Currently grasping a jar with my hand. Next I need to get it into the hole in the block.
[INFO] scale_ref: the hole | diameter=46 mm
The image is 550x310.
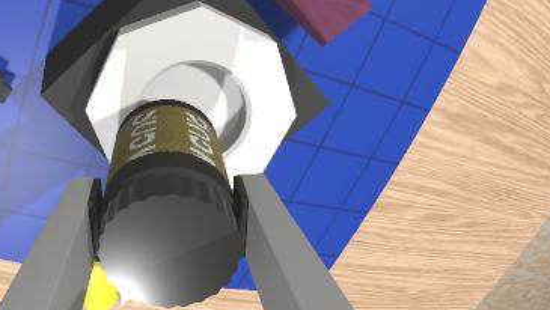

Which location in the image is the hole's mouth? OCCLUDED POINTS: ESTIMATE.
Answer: (194, 117)

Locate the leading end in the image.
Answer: (166, 146)

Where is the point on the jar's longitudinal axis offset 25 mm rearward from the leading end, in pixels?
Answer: (167, 173)

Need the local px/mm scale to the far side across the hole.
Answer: 2.2

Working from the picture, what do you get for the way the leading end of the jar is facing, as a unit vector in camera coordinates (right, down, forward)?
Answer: [-0.07, -0.31, 0.95]

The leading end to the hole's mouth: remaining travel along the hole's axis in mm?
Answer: 6 mm

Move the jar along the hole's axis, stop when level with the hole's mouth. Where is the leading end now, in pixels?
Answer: (165, 139)

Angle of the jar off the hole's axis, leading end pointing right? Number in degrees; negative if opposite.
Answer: 2

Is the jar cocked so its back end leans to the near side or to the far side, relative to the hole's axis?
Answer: near side

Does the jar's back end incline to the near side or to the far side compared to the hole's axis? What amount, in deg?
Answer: 2° to the near side

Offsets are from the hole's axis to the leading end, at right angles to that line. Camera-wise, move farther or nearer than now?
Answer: Nearer
